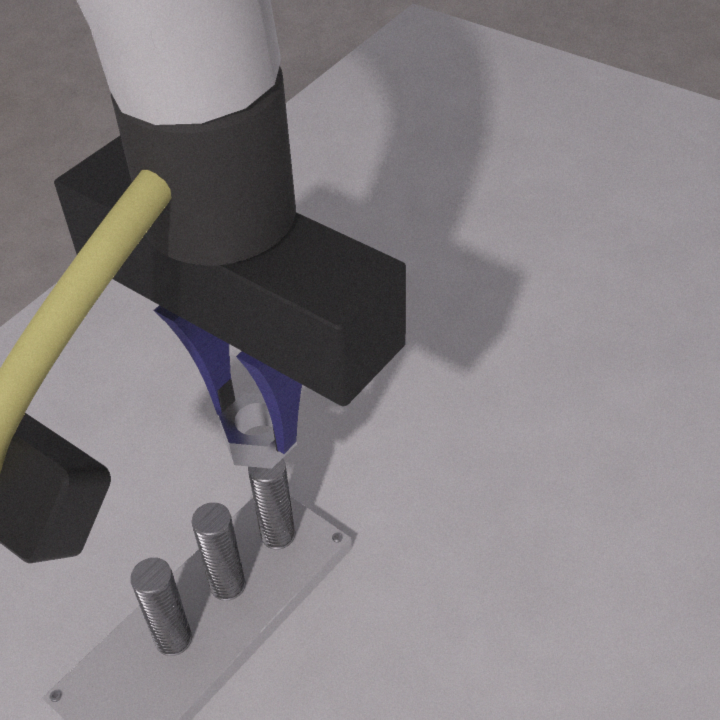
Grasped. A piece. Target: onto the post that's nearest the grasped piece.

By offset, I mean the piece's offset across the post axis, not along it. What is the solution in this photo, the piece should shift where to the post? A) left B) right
B
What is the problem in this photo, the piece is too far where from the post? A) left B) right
A
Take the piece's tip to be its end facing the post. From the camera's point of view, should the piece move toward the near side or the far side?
Toward the far side.
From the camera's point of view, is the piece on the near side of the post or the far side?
The near side.
